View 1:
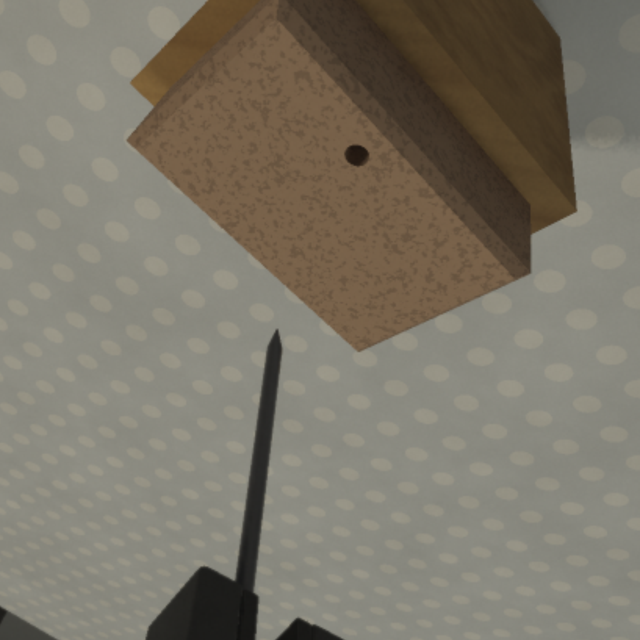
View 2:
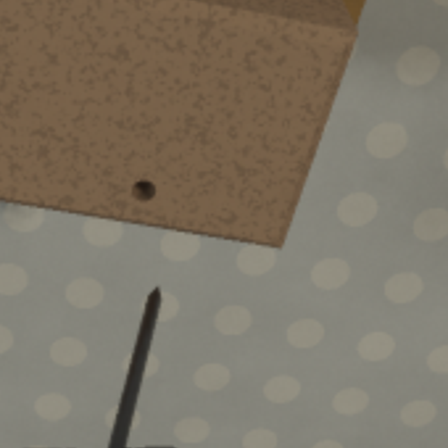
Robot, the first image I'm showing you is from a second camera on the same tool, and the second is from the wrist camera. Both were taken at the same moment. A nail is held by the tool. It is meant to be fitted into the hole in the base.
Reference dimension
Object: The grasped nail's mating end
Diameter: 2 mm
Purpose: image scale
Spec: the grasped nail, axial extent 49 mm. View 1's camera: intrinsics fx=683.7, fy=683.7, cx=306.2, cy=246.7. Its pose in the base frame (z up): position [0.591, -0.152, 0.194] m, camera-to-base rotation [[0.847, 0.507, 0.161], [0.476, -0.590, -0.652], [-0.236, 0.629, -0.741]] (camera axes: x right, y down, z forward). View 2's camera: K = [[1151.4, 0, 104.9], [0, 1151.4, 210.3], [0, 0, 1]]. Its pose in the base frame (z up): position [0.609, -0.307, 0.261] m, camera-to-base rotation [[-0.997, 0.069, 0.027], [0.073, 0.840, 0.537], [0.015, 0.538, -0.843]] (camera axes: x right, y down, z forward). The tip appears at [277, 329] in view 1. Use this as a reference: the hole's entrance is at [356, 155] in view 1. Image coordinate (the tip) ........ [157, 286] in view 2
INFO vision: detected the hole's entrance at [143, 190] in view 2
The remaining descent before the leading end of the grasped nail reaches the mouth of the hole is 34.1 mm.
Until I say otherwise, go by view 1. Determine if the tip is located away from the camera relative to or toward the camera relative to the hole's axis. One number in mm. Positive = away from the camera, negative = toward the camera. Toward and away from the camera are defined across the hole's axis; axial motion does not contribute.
5.7
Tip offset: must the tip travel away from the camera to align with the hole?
no
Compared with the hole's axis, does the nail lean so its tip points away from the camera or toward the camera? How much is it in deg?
toward, 4.3 degrees
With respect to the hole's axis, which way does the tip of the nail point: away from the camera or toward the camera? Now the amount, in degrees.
toward, 4.3 degrees
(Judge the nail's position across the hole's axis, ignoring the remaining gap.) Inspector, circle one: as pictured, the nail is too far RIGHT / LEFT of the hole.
Left
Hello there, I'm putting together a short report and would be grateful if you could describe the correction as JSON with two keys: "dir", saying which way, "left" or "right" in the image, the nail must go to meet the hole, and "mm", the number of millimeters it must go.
{"dir": "right", "mm": 2.3}
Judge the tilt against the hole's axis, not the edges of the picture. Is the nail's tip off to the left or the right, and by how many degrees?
The left, 10.7°
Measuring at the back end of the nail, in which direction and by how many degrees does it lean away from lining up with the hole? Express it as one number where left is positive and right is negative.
-10.7°
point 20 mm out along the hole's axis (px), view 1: [330, 233]
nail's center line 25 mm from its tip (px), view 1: [251, 530]
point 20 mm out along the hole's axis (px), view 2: [149, 262]
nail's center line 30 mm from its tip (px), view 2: [117, 442]
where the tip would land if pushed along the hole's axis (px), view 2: [146, 157]
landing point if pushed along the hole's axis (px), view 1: [333, 178]
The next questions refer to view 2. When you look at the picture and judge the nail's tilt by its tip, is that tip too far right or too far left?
The tip is too far right.
